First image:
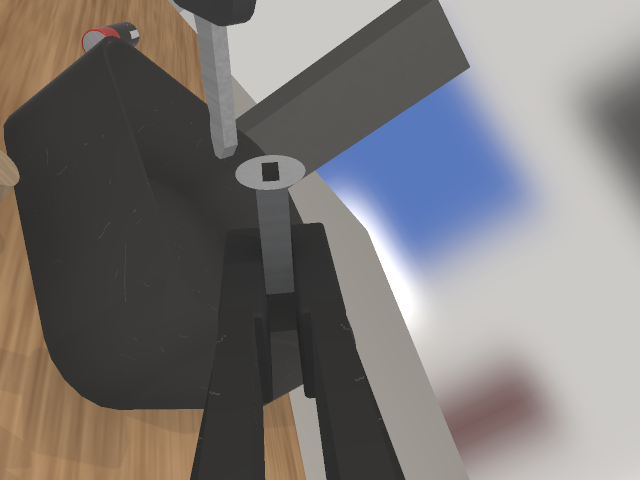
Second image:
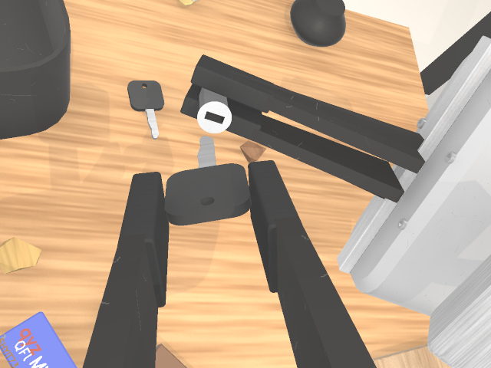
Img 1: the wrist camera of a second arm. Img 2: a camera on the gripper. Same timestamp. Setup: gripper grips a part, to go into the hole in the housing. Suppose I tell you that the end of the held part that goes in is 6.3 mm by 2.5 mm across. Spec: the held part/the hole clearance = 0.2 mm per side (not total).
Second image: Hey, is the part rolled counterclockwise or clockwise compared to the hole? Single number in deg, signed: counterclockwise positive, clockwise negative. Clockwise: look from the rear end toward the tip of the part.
29
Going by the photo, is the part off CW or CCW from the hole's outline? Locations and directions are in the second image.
It's off 29° CCW.
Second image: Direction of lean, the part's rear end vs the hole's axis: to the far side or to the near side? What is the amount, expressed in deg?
1° to the near side
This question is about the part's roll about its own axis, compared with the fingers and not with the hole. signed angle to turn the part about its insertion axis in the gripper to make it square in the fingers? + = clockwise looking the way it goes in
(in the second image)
+5°
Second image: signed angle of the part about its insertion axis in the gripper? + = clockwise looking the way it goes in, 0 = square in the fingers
-5°
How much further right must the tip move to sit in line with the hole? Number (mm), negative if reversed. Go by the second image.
4.0
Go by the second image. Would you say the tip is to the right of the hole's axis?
no
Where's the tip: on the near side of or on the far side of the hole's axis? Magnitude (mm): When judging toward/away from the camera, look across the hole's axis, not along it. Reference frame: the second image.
6.7 mm to the far side
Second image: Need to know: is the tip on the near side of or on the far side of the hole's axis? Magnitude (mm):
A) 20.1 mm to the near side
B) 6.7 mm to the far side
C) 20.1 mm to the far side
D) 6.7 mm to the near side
B
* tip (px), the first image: x=224, y=155
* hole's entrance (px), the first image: x=270, y=171
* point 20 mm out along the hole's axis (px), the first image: x=261, y=58
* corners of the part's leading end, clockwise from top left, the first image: x=215, y=155, x=227, y=151, x=233, y=155, x=220, y=159
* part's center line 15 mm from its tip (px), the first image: x=214, y=70
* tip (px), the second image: x=204, y=139
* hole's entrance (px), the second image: x=214, y=117
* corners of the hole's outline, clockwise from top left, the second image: x=206, y=111, x=224, y=117, x=222, y=124, x=204, y=118
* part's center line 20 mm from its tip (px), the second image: x=206, y=166
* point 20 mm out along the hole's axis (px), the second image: x=216, y=143
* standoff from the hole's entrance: 3.3 mm
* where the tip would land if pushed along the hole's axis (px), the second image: x=204, y=135
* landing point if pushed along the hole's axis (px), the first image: x=226, y=171
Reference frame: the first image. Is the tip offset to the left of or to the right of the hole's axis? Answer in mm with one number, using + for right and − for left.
-7.7
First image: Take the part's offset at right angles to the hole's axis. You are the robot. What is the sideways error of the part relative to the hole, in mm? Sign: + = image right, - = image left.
-7.7 mm
